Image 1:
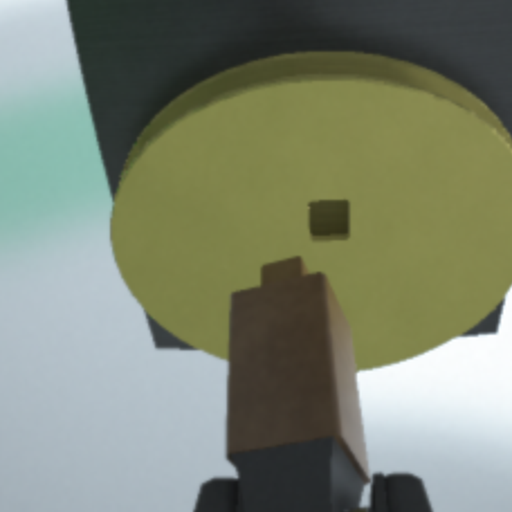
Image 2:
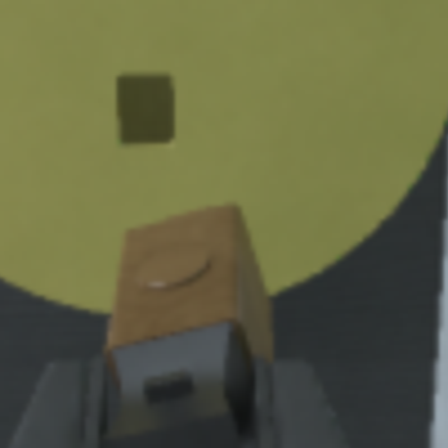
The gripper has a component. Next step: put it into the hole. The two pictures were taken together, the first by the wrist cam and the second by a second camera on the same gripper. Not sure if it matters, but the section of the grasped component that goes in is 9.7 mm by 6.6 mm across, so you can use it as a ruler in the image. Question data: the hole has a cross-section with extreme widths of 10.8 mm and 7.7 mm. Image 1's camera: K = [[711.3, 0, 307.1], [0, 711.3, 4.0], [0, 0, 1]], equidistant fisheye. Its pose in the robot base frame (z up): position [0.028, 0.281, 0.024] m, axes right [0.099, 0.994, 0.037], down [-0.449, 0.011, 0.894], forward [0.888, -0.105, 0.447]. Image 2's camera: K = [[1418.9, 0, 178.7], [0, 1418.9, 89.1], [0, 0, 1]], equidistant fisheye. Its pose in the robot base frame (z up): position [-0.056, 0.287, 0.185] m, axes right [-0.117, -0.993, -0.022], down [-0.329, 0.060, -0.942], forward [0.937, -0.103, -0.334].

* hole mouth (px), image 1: [329, 221]
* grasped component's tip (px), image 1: [290, 279]
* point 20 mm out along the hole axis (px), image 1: [334, 302]
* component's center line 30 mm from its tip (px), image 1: [299, 445]
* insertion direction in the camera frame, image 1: [-0.02, -0.45, 0.89]
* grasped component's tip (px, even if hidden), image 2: [199, 244]
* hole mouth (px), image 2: [145, 111]
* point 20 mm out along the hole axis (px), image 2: [142, 168]
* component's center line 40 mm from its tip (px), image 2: [190, 428]
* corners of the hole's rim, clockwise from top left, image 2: [115, 74], [173, 72], [175, 147], [118, 148]
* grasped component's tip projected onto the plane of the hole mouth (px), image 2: [197, 173]
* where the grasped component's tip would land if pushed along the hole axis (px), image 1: [290, 185]
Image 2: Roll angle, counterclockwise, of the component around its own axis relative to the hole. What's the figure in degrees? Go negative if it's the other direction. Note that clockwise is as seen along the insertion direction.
15
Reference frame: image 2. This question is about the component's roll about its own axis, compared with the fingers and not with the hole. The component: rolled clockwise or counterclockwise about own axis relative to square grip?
counterclockwise
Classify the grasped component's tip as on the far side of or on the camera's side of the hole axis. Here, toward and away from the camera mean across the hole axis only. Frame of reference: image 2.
far side
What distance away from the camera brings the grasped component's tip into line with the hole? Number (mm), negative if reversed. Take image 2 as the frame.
-9
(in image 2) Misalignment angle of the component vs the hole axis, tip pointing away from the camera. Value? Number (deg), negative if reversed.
-1
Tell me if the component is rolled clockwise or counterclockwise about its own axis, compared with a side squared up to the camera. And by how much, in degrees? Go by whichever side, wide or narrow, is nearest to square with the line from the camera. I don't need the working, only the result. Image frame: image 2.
counterclockwise, 19°
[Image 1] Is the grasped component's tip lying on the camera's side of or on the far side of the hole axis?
camera's side
